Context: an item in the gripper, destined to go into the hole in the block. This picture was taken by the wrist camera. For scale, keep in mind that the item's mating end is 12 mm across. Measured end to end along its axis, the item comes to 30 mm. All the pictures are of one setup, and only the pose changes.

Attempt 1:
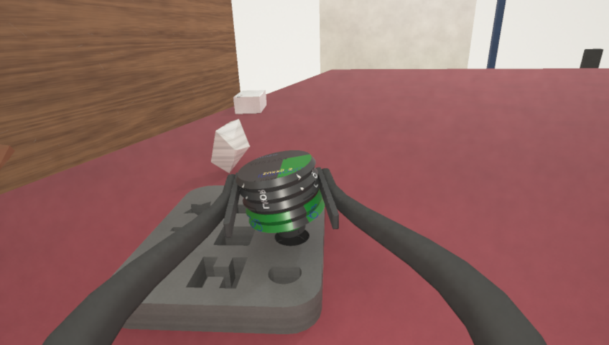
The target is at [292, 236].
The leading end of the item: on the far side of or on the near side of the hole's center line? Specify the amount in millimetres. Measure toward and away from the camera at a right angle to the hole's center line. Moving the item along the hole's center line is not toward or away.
far side, 2 mm
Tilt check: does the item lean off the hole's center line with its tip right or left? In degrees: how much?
right, 10.4 degrees
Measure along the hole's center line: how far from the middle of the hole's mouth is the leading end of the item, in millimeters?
1 mm

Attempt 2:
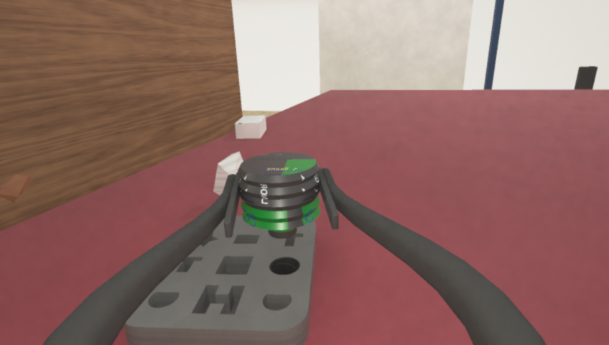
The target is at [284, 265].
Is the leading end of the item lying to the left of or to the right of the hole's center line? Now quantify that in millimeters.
0 mm
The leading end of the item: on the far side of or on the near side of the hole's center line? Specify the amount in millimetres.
near side, 11 mm
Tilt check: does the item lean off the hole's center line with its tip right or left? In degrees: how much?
0.0 degrees
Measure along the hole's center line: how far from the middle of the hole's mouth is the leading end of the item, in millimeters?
24 mm

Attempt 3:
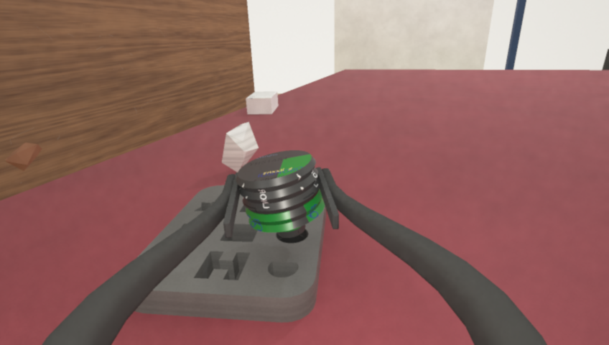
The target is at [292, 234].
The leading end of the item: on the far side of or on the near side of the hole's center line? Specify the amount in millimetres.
near side, 8 mm
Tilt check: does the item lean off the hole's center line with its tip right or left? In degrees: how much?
right, 10.3 degrees
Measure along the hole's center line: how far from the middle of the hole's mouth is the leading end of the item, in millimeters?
7 mm

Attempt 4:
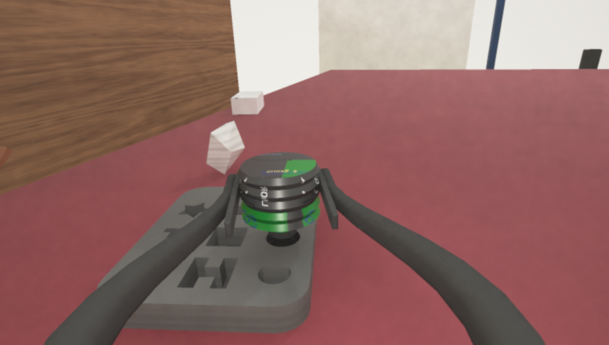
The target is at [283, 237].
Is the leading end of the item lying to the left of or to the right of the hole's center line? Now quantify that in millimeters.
0 mm
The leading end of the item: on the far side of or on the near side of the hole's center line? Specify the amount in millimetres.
0 mm
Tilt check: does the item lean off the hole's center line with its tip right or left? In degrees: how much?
0.0 degrees
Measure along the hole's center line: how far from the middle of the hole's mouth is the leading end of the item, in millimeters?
3 mm

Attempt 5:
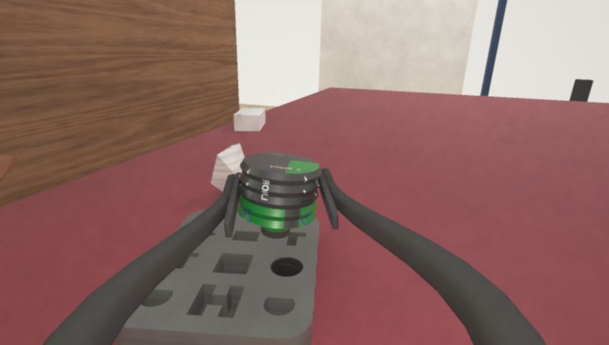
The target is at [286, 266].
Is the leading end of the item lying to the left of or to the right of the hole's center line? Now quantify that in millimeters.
left, 5 mm
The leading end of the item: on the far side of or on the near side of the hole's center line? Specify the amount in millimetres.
near side, 3 mm
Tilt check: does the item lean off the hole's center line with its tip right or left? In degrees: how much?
left, 5.2 degrees
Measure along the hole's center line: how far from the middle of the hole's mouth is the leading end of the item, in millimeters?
19 mm

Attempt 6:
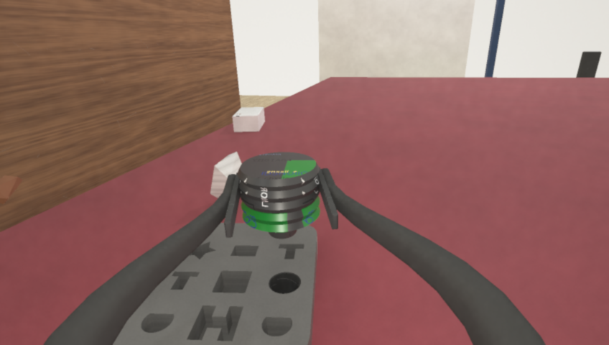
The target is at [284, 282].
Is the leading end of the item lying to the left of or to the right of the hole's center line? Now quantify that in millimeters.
right, 1 mm
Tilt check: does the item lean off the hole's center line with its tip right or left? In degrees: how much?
0.0 degrees
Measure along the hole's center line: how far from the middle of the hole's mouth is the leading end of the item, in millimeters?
26 mm
